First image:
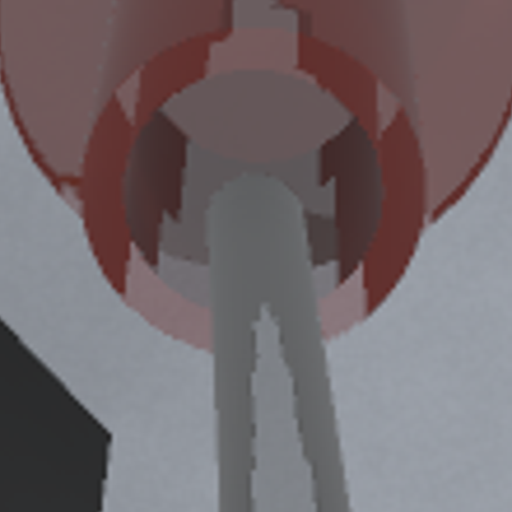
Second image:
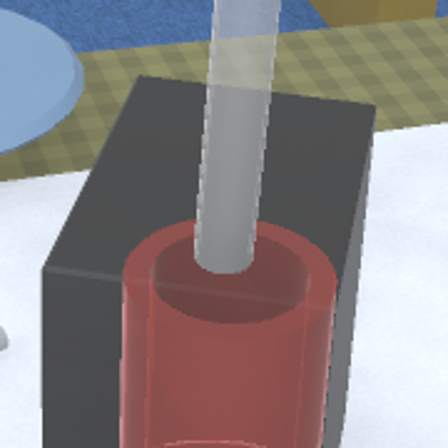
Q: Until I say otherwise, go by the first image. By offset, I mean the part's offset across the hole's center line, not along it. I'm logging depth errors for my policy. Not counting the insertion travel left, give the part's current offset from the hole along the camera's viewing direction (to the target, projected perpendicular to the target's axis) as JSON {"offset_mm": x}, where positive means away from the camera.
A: {"offset_mm": 1.0}
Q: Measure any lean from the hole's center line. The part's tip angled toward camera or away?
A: away
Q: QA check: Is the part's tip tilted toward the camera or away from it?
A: The tip is tilted 5.3° away from the camera.
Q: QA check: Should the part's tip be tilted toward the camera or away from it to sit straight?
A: The tip should be tilted 5.3° toward the camera.
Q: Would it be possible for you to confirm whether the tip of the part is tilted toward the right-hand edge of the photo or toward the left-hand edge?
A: It is tilted toward the left-hand edge.
